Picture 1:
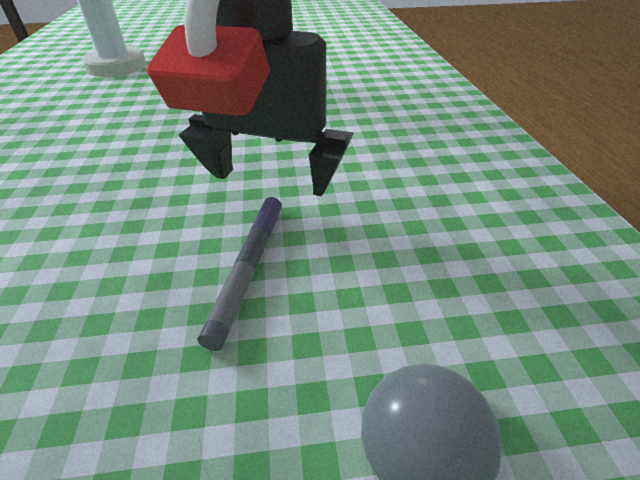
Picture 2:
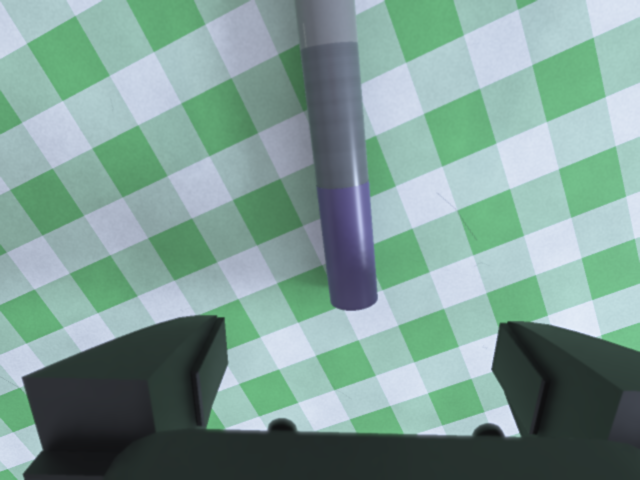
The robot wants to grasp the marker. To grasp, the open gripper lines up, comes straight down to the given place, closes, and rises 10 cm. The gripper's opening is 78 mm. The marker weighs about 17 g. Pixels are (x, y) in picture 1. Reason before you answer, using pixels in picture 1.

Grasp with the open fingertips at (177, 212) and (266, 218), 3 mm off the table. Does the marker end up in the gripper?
Way in: a finger hits the marker at (265, 212).
Answer: No.
